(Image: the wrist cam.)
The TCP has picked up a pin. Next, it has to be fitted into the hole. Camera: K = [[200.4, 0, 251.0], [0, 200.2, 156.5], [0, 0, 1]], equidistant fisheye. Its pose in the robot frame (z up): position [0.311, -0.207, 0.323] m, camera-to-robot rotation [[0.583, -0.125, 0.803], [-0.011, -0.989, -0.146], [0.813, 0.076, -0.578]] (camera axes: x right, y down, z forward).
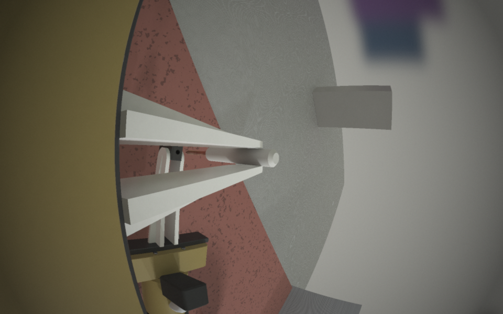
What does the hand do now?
It's lined up and straight, so guide it straight in.

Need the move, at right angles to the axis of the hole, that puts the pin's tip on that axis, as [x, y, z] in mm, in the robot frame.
[-0.1, -0.5, 0.0]

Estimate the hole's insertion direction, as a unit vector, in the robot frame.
[0.08, -0.03, -1.00]
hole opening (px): [177, 152]
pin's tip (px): [185, 152]
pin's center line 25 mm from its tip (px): [201, 153]
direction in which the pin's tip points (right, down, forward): [-0.76, -0.05, 0.65]
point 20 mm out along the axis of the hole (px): [188, 152]
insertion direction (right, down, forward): [-0.76, -0.05, 0.65]
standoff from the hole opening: 15.1 mm
